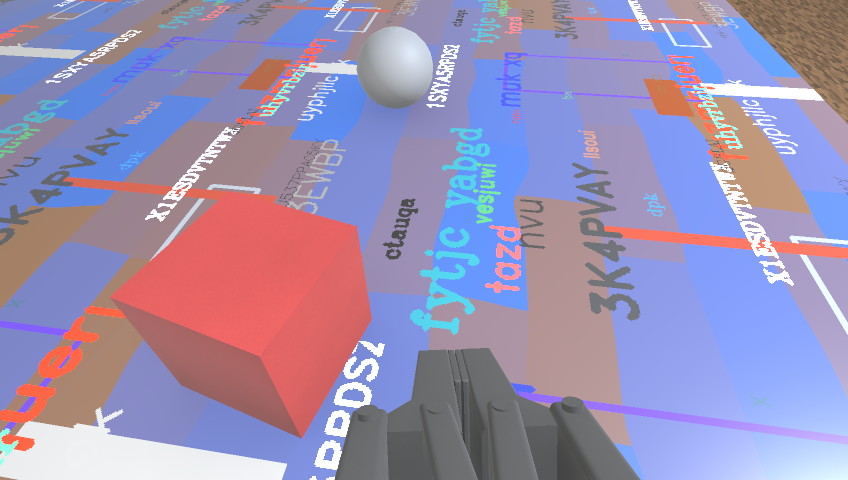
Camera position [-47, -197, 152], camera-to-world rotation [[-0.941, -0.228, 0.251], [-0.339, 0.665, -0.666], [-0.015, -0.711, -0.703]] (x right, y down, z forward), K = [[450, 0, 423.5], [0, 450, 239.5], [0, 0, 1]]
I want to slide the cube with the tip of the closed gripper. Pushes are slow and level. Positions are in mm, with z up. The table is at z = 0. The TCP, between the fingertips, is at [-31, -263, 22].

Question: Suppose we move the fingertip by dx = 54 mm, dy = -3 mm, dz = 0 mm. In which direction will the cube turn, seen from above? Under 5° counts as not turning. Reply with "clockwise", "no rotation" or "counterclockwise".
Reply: no rotation

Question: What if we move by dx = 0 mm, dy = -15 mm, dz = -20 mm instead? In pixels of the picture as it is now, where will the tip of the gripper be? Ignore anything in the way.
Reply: [465, 373]

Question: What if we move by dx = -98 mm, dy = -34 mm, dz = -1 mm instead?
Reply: [794, 386]

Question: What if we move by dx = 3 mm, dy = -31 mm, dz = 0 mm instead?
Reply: [472, 305]

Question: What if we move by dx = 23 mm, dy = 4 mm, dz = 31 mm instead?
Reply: [372, 315]

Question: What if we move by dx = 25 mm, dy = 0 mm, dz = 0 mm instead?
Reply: [381, 360]
